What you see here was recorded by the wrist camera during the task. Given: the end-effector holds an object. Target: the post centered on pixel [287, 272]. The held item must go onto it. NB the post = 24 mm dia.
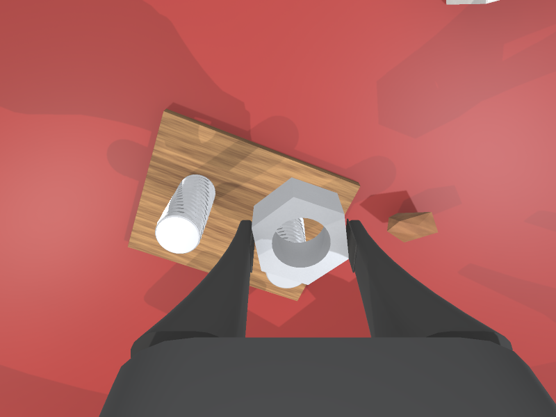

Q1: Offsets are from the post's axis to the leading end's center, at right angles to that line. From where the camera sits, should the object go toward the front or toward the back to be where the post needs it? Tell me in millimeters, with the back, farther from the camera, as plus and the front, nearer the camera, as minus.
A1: +36.9 mm
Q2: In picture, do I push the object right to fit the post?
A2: No
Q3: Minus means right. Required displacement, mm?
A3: 7.1 mm
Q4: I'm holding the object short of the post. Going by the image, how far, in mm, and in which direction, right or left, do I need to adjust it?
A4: 7.1 mm, left
